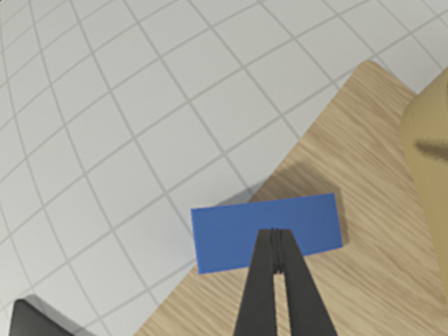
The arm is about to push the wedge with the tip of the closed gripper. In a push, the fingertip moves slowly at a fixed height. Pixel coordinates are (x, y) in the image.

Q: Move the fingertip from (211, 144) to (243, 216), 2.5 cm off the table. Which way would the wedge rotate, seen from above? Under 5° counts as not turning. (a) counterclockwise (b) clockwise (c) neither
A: c
